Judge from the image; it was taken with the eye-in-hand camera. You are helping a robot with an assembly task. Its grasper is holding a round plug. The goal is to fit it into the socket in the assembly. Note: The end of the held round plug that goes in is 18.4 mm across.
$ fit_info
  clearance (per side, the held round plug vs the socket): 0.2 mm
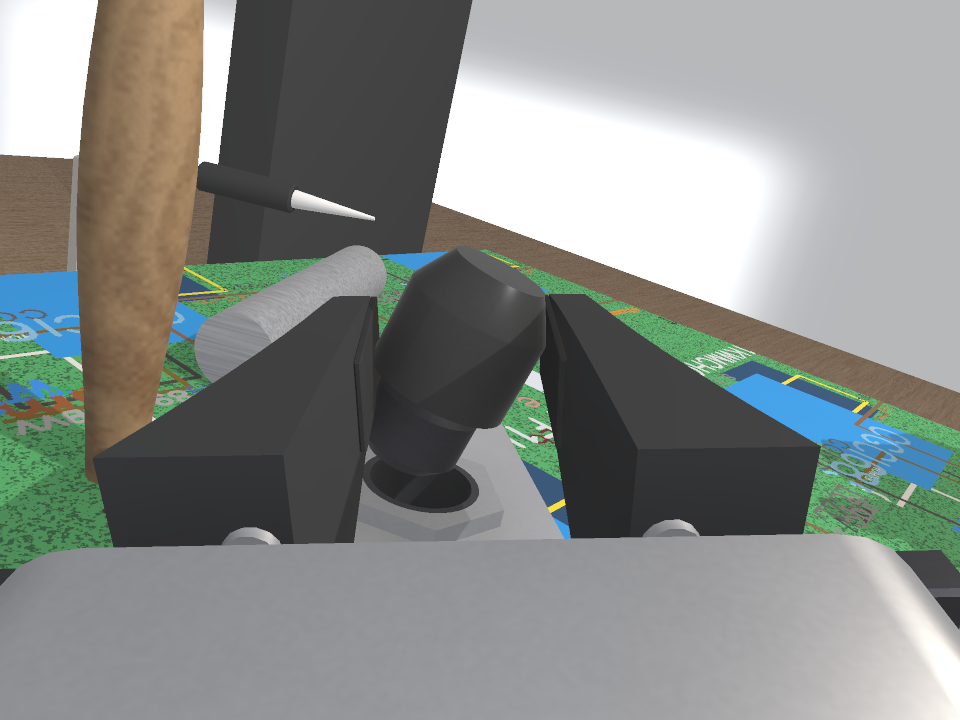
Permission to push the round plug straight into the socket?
No. Tilt the round plug's back end 15.5° left, pivoting on its leading end. Move the round plug 5 mm right and 5 mm away from the camera. Then push it straight in.
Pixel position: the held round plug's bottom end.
(400, 452)
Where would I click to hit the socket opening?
(421, 480)
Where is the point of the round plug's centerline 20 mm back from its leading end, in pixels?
(454, 355)
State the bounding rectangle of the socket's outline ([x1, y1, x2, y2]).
[369, 455, 471, 508]
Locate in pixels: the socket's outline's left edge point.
(370, 470)
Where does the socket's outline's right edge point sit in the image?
(471, 490)
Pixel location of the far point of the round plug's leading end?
(404, 437)
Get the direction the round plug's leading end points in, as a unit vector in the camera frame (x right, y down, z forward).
[-0.47, 0.84, 0.28]
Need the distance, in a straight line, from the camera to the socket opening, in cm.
14.8 cm
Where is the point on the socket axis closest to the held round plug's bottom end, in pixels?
(429, 444)
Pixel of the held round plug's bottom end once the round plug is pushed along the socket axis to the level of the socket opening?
(393, 489)
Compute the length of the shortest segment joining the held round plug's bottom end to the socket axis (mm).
7
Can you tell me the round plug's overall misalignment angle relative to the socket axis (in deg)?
15.5
